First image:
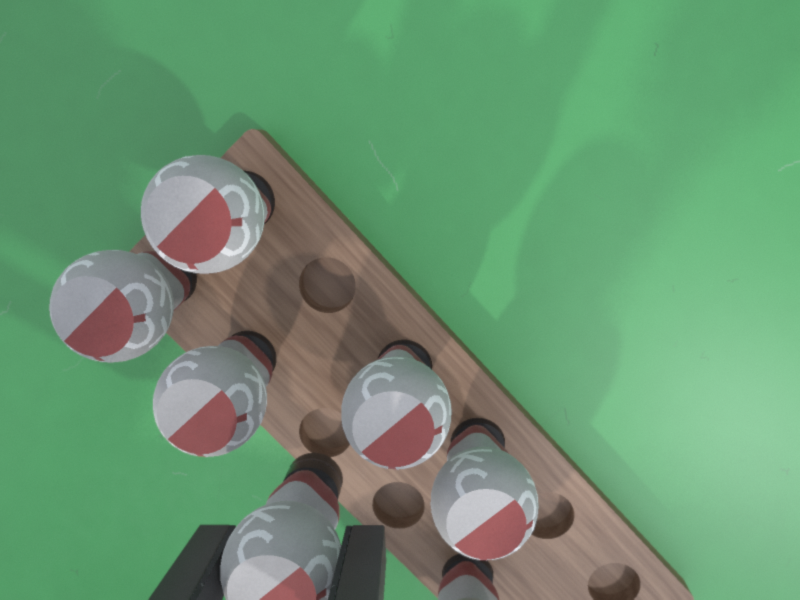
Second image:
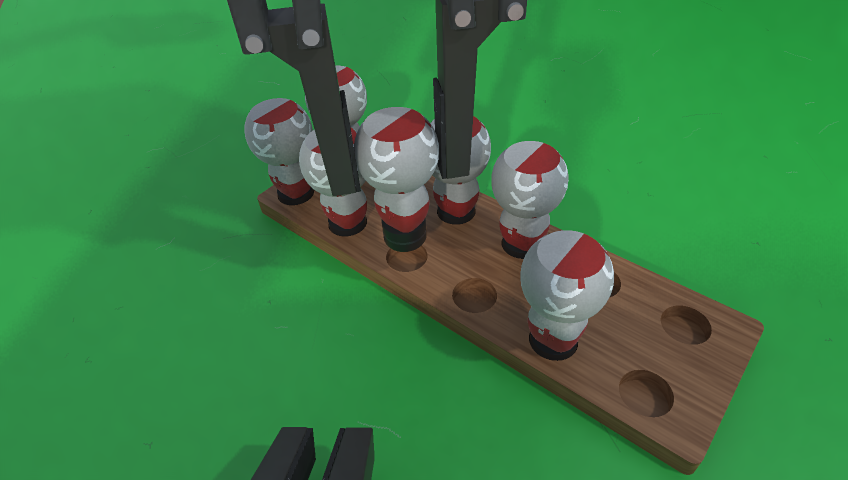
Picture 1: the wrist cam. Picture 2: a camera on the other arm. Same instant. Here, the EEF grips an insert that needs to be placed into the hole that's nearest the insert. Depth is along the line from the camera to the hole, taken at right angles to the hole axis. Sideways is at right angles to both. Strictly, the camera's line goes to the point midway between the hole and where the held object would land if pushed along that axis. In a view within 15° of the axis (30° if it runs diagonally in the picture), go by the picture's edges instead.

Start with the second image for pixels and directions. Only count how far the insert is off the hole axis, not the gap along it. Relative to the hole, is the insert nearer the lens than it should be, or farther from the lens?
Nearer

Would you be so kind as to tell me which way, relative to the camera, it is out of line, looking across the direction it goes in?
Toward the camera
